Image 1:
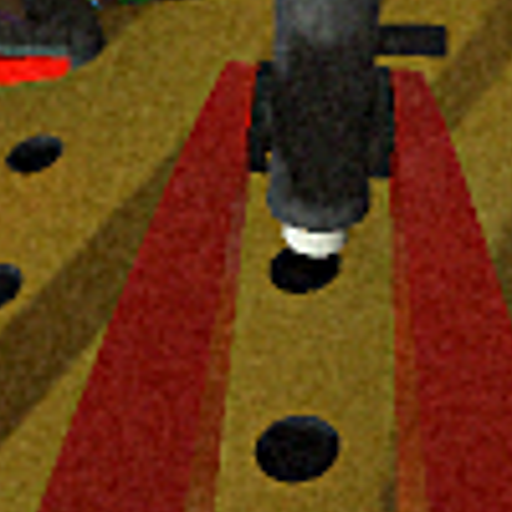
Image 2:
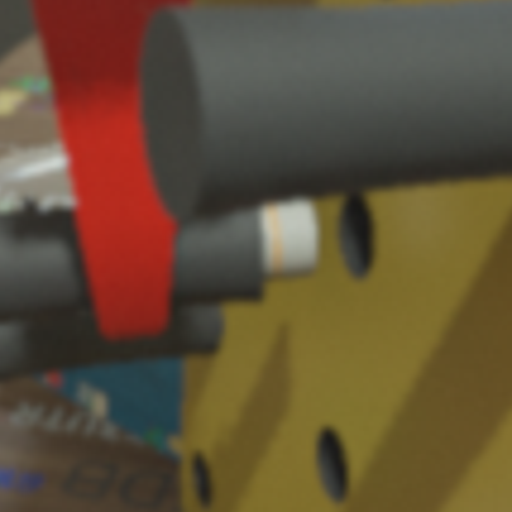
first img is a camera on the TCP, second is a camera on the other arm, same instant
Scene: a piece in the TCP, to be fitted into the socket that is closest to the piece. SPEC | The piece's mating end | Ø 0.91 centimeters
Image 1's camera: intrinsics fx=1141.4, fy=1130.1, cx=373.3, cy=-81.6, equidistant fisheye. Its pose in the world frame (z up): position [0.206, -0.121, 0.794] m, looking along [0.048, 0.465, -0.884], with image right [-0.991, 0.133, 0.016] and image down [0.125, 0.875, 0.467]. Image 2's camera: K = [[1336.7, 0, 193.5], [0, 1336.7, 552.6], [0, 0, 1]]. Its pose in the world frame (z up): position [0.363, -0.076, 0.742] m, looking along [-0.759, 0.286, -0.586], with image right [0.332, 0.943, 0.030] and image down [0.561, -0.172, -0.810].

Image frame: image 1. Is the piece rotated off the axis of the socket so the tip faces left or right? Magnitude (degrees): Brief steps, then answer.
Tip at (317,235)
30 mm back along its center line: (325,52)
If it were straight, that would be at (277,62)
The difference has a component of 49.0 px right
At about 8.08 px/mm, that's 49.0 / 8.08 = 6.1 mm
Its rear end leans asin(6.1 / 30) = 12° that way, so its tip points left
Answer: 12° left
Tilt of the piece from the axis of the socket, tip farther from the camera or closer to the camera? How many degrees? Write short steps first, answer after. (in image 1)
If it were straight, the piece would be seen about 47° from end-on
It's seen about 50° from end-on
Its rear end leans 50 - 47 = 3° farther from the camera, so its tip points closer to the camera
Answer: 3° closer
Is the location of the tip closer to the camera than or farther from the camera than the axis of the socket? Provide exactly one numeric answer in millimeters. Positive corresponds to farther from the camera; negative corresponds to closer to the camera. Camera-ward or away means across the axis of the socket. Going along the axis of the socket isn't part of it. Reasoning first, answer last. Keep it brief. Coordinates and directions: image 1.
Image 1: tip at (317,235), socket at (304,266)
Image 2: tip at (308,238), socket at (356,234)
Let g be the gap along the axis, d the offset away from image 1's camera, and s the offset to the right in image 1
s ≈ 2.7 mm
In image 1 it looks 3.8 mm out along the axis: 0.71 g + 0.7 d - 0.01 s = 3.8
In image 2 it looks -0.3 mm across the axis (down is positive): 0.97 d - 0.24 s = -0.3
Solving: g = 5.0 mm, d = 0.4 mm
Answer: +0.4
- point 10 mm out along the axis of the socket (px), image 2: (278,243)
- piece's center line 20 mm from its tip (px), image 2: (141,254)
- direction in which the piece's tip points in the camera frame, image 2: [0.99, -0.12, 0.09]
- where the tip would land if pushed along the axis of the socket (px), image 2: (346,233)
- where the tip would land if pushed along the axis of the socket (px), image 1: (323,260)
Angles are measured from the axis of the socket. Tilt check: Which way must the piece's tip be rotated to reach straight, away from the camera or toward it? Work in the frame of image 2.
The tip must be rotated 12° away from the camera.
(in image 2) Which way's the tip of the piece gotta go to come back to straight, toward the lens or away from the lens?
Away
